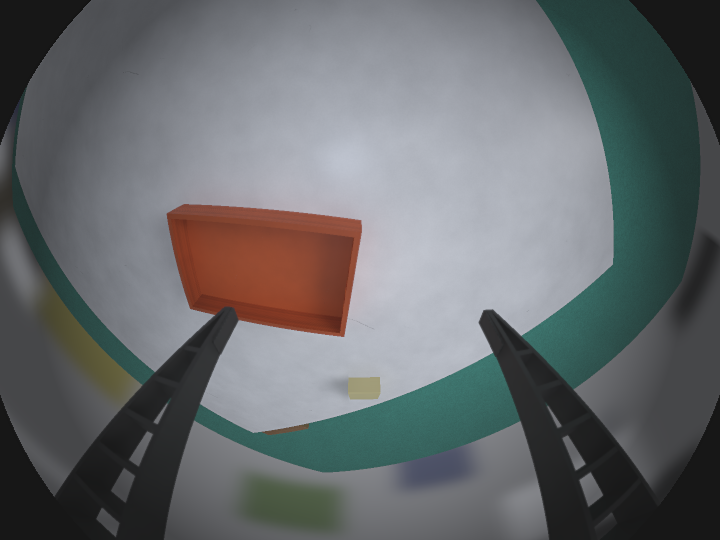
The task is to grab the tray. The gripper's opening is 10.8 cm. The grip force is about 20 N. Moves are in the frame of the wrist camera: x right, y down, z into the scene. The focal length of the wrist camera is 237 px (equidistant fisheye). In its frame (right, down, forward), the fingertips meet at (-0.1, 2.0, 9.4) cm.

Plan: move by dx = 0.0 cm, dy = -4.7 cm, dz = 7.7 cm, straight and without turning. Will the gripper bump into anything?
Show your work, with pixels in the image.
Path of the gripper's tip: (358, 319) to (359, 233)
Height above the table: 8.4 cm to -0.6 cm
After 8.3 cm, a finger hits the tray at (283, 233).
Answer: Yes

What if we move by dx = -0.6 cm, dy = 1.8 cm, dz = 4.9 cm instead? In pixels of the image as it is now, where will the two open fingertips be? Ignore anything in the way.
(267, 327) and (434, 330)

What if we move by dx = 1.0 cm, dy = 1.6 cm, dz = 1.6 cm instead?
(271, 339) and (480, 338)
